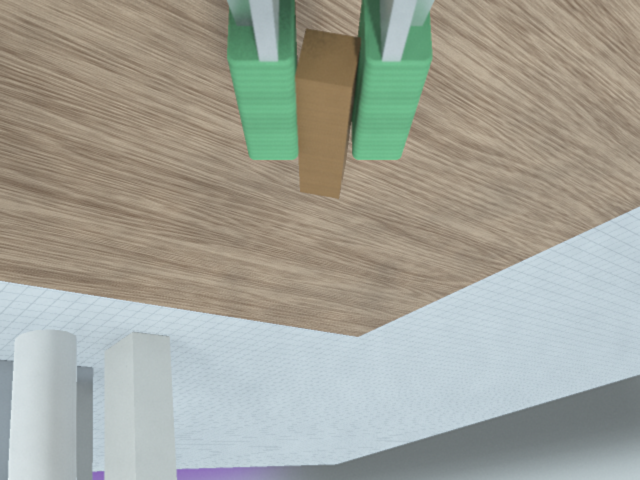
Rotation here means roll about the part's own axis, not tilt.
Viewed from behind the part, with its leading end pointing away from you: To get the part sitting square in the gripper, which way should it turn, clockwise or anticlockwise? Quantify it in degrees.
11° anticlockwise
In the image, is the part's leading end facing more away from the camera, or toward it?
Away
